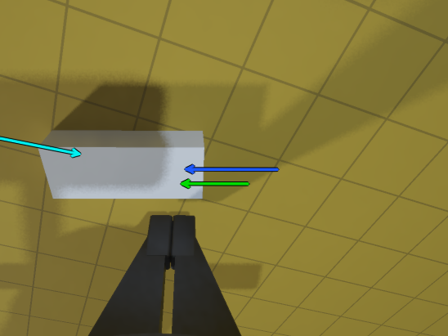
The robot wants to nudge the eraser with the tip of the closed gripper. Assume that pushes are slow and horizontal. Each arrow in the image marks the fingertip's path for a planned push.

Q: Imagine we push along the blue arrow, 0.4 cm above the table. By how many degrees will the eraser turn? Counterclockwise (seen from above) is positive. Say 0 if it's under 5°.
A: 0
